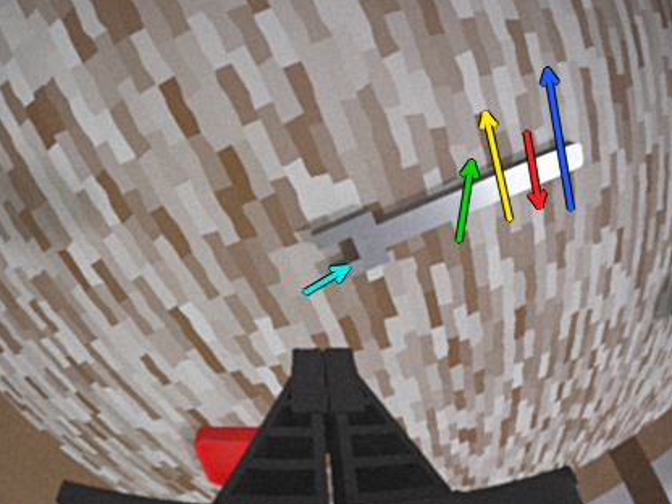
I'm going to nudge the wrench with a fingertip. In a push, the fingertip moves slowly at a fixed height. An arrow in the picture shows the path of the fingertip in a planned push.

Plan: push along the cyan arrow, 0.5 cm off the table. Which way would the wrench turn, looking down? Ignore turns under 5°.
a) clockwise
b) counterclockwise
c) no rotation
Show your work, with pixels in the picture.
The push goes from [305, 292] to [346, 268].
In the picture, it goes mostly right.
The center of mass is at [453, 202].
The push's line passes through the center of mass.
Pushing right, through the center of mass, slides it with almost no turn.
Answer: c
